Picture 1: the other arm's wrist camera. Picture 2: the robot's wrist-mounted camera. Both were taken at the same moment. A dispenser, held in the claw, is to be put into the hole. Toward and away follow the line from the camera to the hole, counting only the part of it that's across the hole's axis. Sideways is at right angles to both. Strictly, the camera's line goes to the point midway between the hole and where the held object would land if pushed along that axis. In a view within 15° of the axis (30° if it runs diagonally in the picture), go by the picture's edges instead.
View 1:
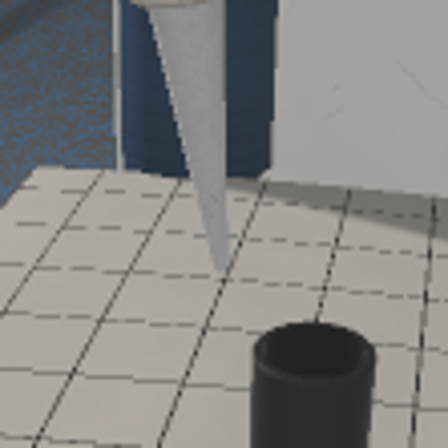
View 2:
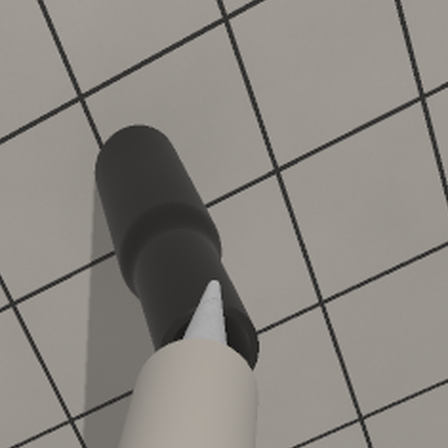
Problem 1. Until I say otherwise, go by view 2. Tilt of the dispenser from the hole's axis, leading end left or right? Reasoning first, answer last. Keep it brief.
Leading end at (213, 286)
50 mm back along its center line: (189, 430)
If it were straight, that would be at (280, 430)
The difference has a component of 83.1 px left
At about 9.03 px/mm, that's 83.1 / 9.03 = 9.2 mm
Its tail end leans asin(9.2 / 50) = 11° that way, so its leading end points right
So: right
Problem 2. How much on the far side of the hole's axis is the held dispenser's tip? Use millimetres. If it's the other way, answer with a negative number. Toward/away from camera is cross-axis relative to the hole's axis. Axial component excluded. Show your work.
View 2: leading end at (213, 286), hole at (209, 354)
View 1: leading end at (221, 269), hole at (314, 350)
Let g be the gap along the axis, d the offset away from view 2's camera, and s the offset to the right in view 2
s ≈ 4.6 mm
In view 2 it looks -8.7 mm out along the axis: 0.39 g + 0.92 d - 0.03 s = -8.7
In view 1 it looks 9.9 mm out along the axis: 0.86 g - 0.04 d + 0.51 s = 9.9
Solving: g = 8.2 mm, d = -12.8 mm
So: -12.8
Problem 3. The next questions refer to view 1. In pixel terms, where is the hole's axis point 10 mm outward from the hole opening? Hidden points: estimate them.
(318, 281)
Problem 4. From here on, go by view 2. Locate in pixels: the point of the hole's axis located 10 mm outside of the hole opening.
(219, 378)
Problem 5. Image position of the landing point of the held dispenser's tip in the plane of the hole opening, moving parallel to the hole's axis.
(205, 268)
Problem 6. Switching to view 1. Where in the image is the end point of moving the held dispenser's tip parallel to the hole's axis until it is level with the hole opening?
(220, 325)
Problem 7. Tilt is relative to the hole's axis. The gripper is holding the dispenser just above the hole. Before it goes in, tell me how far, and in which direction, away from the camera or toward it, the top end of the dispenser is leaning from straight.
10 degrees, toward the camera
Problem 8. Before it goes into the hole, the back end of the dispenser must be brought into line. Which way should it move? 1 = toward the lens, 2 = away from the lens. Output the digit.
2
